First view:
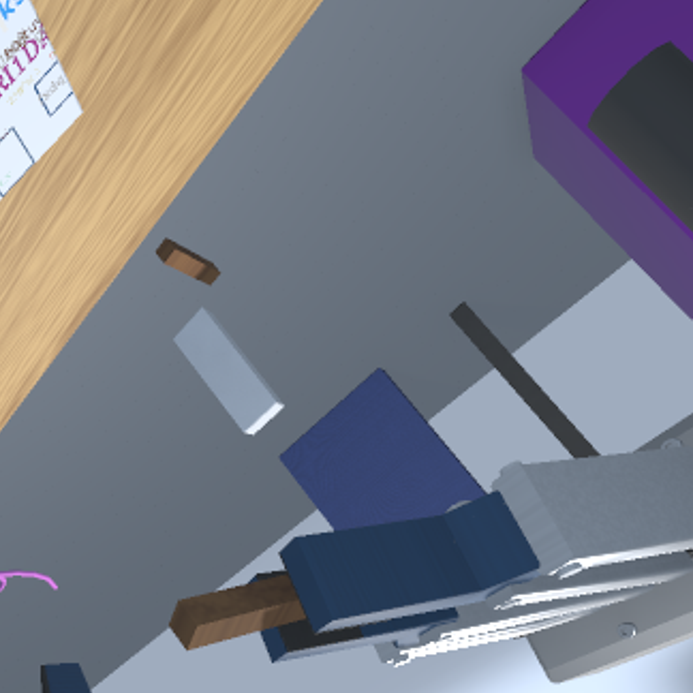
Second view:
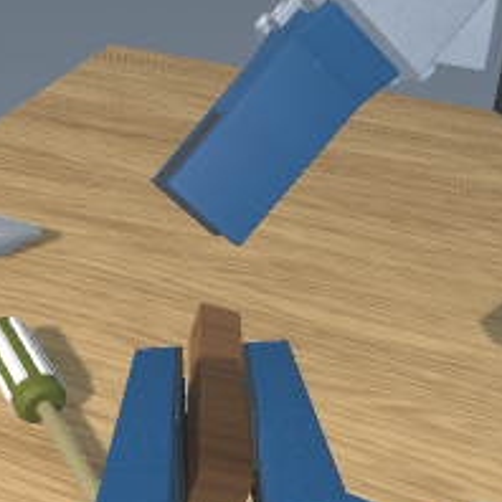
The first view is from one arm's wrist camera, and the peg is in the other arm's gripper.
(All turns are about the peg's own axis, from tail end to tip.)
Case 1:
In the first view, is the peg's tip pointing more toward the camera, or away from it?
toward
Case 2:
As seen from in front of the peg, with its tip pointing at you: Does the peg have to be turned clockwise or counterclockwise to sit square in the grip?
clockwise
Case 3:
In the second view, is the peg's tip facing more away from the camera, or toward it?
away
